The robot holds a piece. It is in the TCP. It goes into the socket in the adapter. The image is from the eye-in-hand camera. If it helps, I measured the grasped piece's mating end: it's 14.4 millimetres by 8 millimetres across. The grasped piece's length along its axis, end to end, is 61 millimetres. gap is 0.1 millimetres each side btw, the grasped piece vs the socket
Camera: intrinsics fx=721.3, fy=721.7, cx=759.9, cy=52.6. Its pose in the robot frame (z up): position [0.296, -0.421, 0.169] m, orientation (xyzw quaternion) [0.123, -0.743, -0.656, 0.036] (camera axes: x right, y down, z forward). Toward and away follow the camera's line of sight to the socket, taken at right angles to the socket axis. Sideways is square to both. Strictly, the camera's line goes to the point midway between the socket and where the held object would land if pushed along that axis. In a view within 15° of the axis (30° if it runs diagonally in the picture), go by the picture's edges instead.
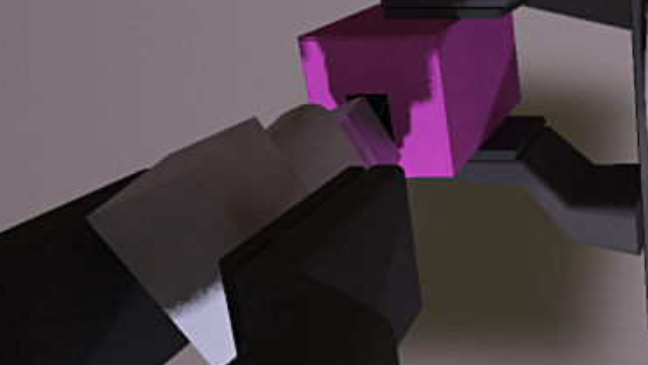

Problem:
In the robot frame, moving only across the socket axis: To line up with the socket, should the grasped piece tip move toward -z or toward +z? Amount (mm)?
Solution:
0.0 mm

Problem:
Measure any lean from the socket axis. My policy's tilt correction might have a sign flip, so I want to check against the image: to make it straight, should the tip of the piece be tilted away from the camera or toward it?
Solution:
The tip should be tilted toward the camera.

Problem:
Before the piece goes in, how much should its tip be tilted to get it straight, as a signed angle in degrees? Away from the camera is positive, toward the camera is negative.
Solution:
-11°

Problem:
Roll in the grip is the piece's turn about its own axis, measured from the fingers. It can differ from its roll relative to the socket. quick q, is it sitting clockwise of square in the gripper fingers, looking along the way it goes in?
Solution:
no

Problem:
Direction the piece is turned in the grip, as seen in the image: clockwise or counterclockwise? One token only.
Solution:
counterclockwise

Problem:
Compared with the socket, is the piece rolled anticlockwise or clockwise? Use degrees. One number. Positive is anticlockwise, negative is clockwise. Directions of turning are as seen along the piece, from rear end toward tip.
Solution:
21

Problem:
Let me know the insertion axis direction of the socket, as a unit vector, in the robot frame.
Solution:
[-0.15, 0.91, -0.39]

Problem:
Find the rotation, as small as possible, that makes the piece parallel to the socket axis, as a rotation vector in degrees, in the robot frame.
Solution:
[-3, 5, 12]
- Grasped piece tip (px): [364, 134]
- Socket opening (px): [371, 128]
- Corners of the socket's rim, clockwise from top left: [345, 94], [387, 93], [397, 161], [357, 162]
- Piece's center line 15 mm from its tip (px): [343, 163]
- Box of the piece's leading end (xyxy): [326, 96, 401, 170]
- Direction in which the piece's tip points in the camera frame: [-0.26, -0.25, 0.93]
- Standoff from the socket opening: 3.0 mm
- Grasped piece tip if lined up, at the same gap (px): [364, 133]
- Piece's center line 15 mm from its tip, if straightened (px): [322, 165]
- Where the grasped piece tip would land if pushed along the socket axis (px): [371, 128]
